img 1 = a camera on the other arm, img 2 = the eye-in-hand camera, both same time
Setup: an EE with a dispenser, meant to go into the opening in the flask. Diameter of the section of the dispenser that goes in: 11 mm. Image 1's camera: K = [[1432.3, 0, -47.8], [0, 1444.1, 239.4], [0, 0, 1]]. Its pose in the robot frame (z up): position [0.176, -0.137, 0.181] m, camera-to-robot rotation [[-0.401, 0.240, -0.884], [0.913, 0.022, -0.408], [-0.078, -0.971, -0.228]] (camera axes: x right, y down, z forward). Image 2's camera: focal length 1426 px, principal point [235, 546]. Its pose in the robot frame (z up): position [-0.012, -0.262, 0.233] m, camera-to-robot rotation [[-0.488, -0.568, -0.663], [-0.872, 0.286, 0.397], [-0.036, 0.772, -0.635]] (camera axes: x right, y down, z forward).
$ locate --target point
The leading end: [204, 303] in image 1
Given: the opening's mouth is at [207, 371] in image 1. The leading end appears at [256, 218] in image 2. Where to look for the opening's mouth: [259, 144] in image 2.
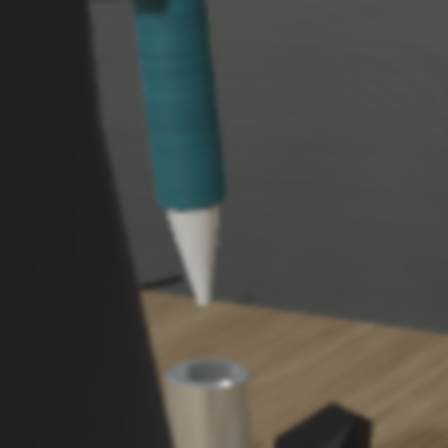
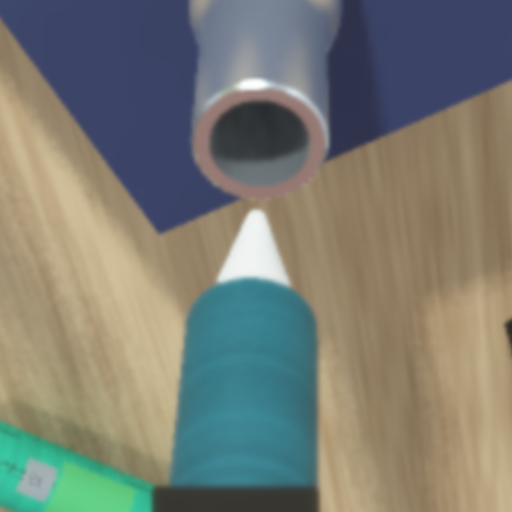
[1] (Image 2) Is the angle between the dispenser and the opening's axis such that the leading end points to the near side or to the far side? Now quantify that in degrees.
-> 6° to the far side

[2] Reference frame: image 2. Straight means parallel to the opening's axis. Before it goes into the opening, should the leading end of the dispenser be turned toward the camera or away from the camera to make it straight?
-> toward

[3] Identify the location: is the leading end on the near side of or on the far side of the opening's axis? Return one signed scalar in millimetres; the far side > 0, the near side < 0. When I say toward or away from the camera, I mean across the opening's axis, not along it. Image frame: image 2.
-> 0
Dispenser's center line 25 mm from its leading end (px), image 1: [190, 185]
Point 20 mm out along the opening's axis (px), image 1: [203, 277]
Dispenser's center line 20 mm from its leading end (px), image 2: [251, 318]
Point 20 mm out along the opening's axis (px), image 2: [255, 247]
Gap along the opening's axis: 15 mm
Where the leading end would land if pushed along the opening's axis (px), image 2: [259, 144]
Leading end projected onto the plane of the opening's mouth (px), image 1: [207, 371]
